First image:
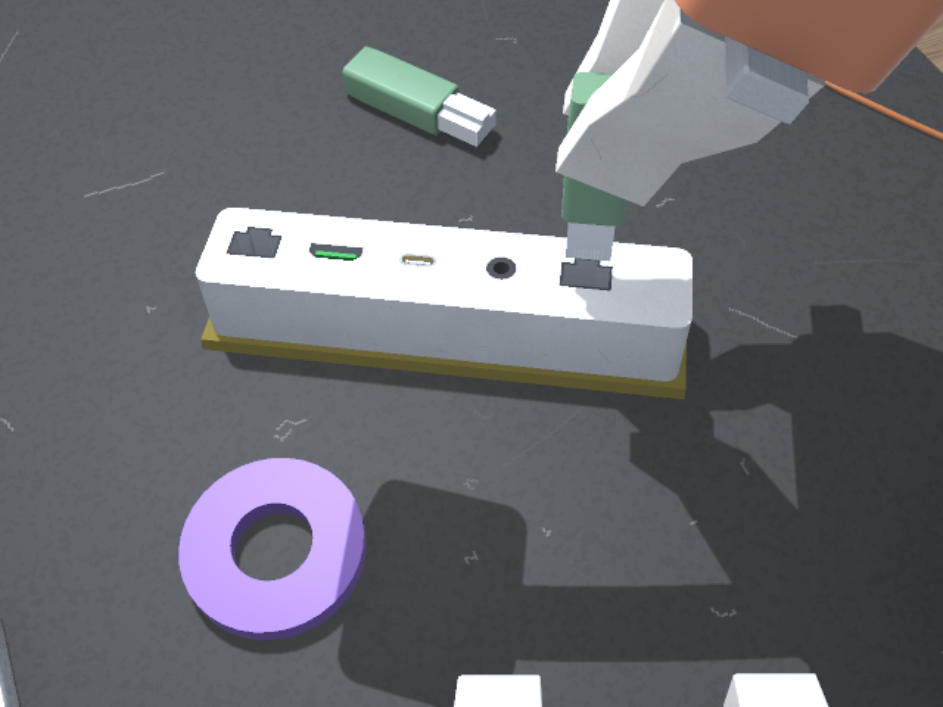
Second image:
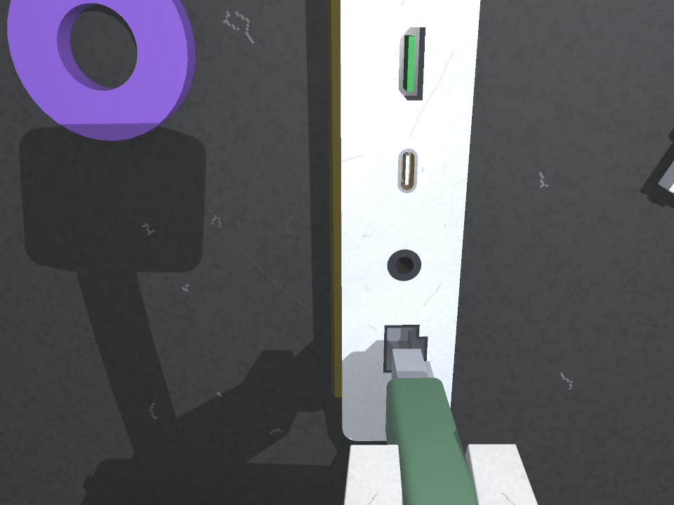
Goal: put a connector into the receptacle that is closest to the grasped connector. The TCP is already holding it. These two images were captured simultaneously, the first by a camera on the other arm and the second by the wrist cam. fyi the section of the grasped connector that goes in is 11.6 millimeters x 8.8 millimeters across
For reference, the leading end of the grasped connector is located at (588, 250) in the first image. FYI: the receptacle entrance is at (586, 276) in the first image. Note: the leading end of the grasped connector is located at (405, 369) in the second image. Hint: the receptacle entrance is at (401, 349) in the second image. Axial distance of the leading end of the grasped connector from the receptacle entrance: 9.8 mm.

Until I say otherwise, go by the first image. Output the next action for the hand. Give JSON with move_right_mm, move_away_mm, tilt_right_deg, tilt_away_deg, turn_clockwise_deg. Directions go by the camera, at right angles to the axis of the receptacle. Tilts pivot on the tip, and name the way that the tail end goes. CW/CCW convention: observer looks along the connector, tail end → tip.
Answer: {"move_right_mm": 0.1, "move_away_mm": 0.0, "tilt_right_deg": 1, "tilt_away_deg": 0, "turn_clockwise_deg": 0}
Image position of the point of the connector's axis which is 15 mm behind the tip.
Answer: (593, 209)
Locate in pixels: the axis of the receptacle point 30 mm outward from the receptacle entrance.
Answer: (595, 194)
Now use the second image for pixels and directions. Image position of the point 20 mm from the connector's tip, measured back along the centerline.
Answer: (416, 421)
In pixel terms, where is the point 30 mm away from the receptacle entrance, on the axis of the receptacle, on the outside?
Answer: (416, 423)
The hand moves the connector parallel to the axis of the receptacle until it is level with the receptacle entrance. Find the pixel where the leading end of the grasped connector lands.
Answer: (401, 348)
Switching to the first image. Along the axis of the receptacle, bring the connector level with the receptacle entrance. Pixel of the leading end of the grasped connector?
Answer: (585, 276)
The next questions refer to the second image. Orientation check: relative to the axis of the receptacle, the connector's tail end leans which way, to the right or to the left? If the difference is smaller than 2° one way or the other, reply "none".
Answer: none
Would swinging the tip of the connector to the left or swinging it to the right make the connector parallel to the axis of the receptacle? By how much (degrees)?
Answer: 0°
